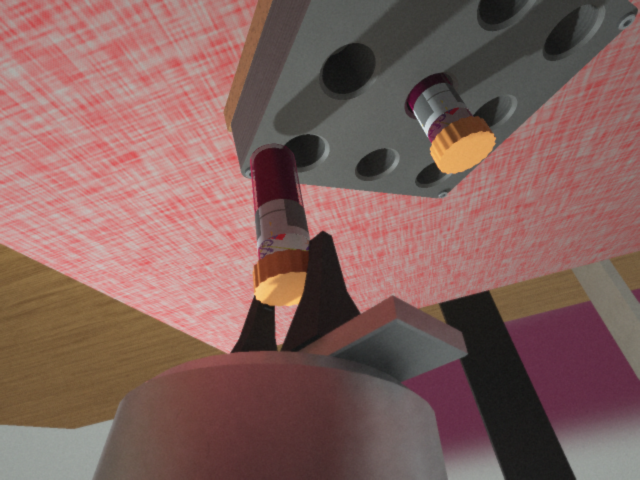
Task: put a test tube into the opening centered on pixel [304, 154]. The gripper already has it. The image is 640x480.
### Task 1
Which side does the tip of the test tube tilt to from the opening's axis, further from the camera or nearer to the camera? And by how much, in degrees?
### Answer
6° further

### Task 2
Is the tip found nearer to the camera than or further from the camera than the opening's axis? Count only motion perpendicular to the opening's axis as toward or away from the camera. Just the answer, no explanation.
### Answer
Nearer

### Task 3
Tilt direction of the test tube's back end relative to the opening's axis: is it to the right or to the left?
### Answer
Left

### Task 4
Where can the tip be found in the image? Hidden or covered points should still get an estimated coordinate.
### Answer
[272, 159]

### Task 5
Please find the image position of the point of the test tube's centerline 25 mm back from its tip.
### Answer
[278, 202]

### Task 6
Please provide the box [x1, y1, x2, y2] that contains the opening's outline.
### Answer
[281, 136, 326, 170]

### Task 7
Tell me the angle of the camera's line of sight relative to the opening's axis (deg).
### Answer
48

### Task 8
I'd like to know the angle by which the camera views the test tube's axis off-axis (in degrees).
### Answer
43

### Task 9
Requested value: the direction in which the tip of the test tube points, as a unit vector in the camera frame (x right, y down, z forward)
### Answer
[-0.17, -0.81, 0.56]

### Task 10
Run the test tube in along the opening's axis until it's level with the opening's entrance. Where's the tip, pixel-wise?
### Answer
[267, 142]

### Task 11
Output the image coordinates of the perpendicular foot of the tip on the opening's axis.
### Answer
[309, 170]

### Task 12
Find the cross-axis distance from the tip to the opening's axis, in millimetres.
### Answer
20.9
